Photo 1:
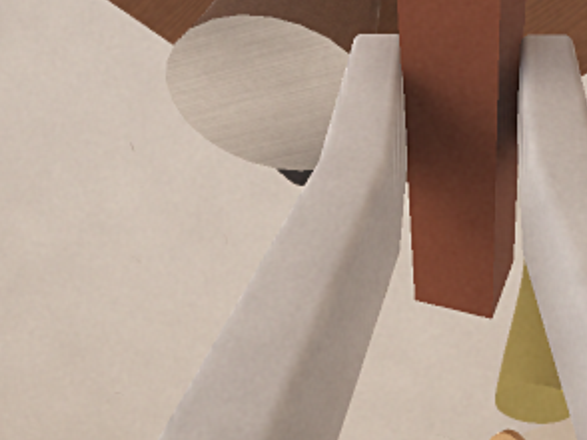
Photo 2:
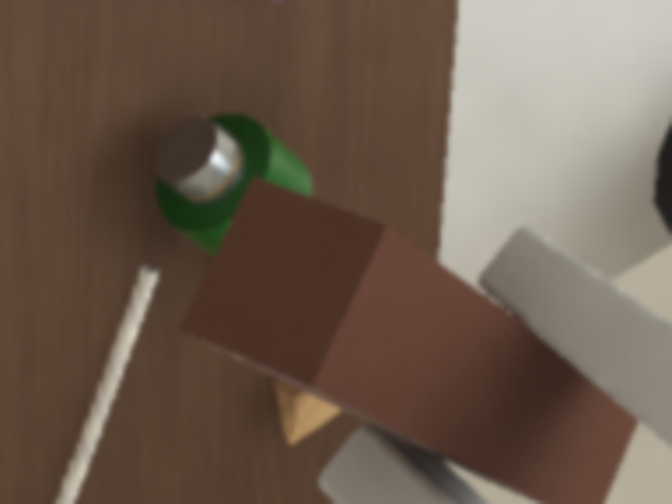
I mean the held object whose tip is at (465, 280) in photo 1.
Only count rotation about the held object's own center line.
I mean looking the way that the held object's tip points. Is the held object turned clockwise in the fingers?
Yes

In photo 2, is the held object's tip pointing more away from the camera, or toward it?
Toward
